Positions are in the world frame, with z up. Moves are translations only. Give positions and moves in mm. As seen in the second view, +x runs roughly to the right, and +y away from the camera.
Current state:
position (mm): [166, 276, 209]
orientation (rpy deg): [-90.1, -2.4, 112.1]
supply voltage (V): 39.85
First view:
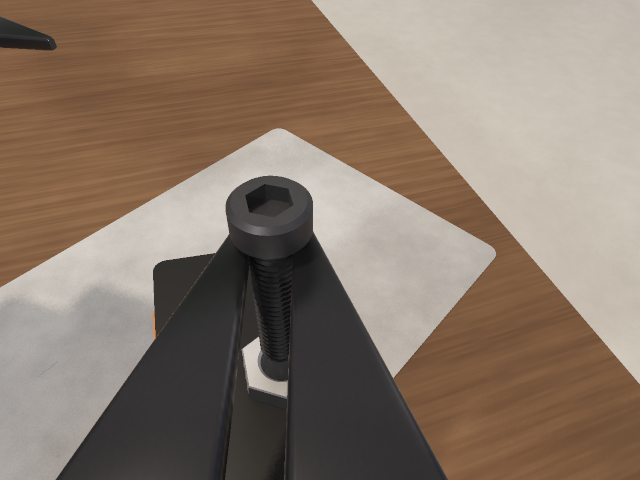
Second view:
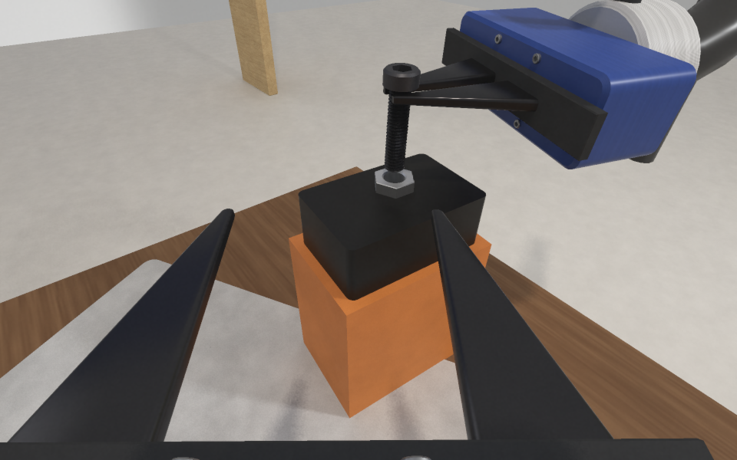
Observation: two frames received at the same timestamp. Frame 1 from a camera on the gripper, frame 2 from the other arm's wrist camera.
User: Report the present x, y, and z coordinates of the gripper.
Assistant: [166, 276, 209]
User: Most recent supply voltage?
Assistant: 39.85 V
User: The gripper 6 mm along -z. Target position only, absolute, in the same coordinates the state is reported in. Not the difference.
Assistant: [166, 276, 203]
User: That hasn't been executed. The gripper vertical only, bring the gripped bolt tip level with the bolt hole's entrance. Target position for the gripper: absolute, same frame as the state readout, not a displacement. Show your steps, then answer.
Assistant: Now at [166, 276, 209]
Move by [0, 0, -7]
x: 166 + 0 = 166
y: 276 + 0 = 276
z: 209 - 7 = 202
Final answer: [166, 276, 202]
